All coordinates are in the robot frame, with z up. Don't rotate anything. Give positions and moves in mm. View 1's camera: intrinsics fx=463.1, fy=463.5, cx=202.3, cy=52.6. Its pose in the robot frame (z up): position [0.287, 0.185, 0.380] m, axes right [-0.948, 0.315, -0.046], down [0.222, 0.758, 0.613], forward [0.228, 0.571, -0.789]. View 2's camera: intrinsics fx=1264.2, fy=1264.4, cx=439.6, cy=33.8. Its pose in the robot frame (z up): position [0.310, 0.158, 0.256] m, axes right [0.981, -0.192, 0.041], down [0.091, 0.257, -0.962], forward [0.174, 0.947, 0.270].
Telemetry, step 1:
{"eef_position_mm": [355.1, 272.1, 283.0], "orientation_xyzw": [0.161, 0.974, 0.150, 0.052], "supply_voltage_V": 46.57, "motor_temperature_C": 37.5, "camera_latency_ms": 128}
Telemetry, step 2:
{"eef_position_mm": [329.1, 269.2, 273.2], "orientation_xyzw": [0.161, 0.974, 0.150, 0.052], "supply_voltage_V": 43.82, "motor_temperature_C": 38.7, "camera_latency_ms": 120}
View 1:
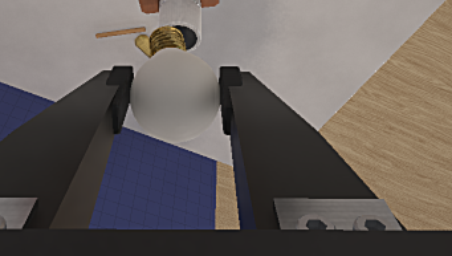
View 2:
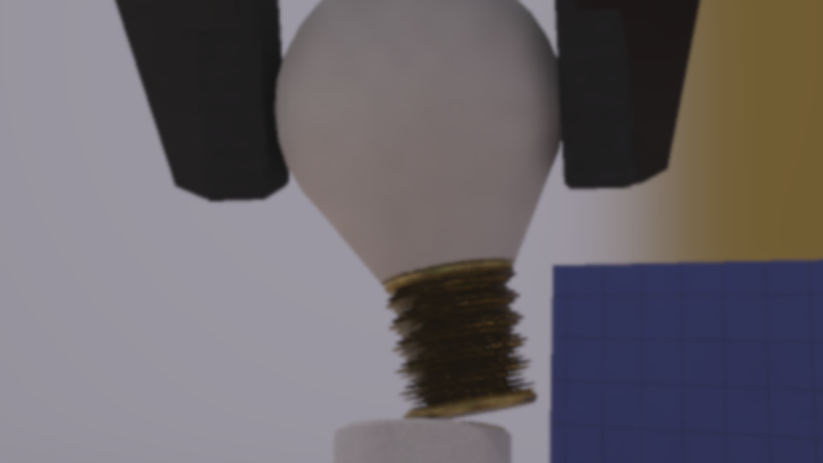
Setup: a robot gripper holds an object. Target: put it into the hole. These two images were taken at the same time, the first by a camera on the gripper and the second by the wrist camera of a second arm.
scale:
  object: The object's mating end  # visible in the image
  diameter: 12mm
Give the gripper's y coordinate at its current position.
269.2

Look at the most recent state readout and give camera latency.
120 ms

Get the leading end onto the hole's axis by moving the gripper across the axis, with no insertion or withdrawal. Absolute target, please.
[325.3, 271.5, 272.8]

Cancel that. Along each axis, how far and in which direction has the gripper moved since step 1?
[-26.0, -2.9, -9.8]
